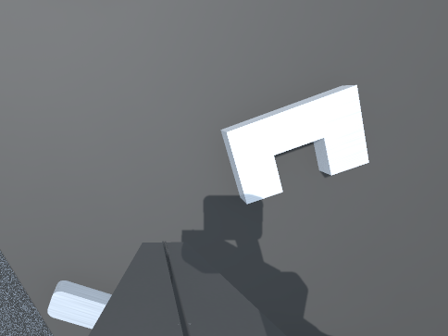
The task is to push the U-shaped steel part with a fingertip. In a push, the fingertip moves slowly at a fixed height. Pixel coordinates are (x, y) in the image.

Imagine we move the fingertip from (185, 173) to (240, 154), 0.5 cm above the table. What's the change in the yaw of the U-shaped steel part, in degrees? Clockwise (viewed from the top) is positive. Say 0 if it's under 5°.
0
